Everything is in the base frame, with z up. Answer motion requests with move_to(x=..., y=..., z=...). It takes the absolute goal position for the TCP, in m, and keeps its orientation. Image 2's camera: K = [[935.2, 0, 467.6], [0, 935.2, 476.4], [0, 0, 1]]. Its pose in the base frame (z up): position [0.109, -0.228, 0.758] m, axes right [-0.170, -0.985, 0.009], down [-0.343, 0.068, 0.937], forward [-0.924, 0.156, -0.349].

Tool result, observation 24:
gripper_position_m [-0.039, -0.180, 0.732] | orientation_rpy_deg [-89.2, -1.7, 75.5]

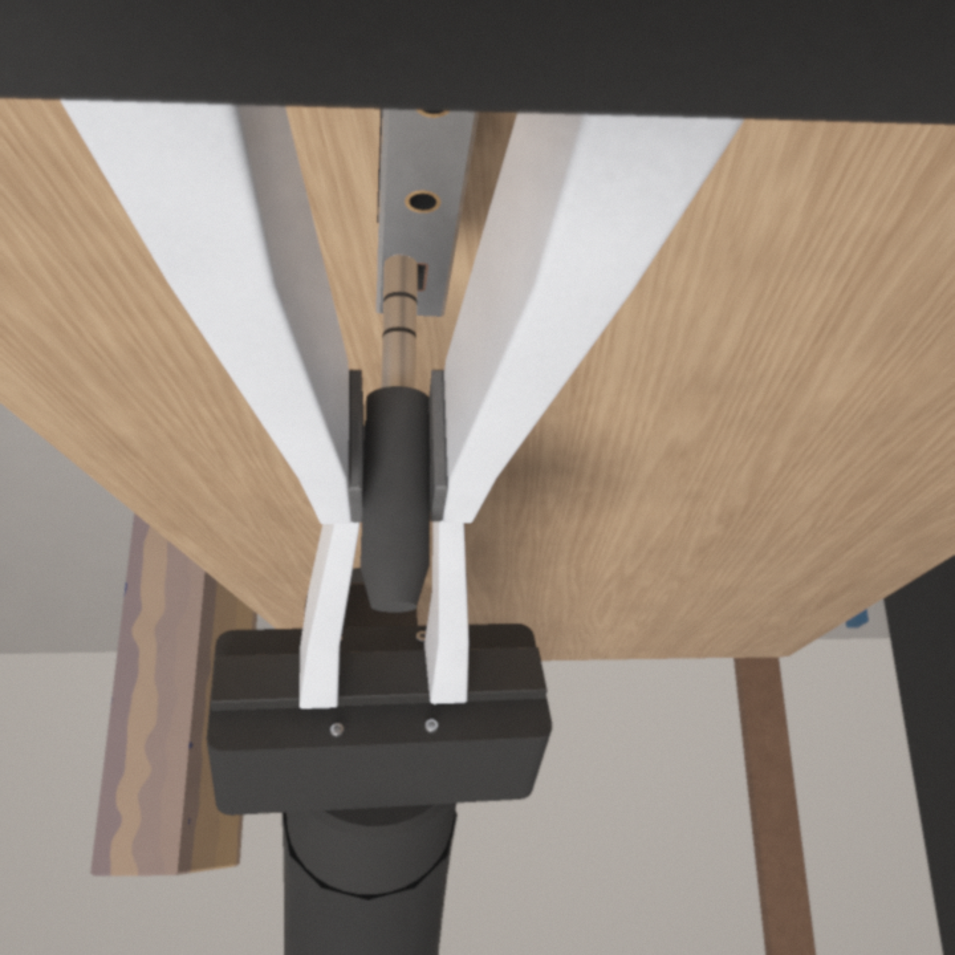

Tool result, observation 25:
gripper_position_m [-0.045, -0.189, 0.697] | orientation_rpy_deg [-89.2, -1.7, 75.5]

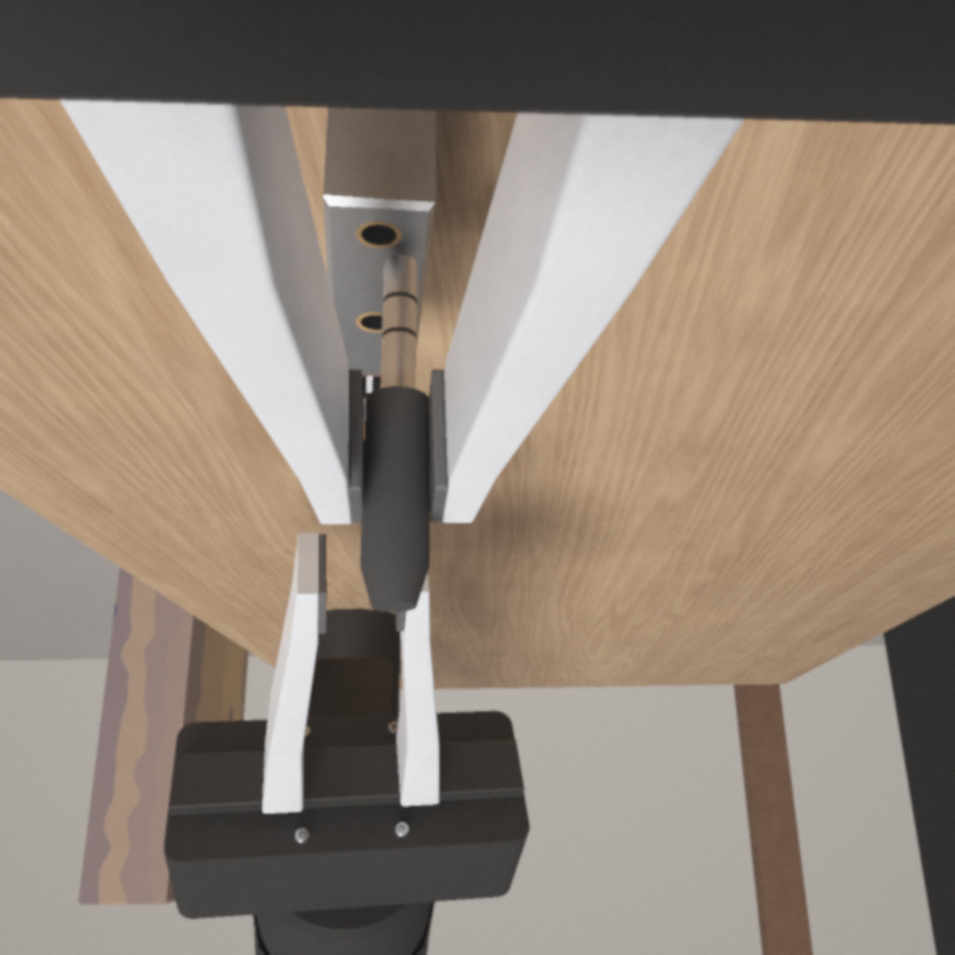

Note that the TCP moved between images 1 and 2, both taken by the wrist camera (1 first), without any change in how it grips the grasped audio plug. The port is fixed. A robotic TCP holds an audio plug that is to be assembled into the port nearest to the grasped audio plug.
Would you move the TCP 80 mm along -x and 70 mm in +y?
move_to(x=-0.125, y=-0.119, z=0.697)

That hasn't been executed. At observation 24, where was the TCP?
[-0.039, -0.180, 0.732]
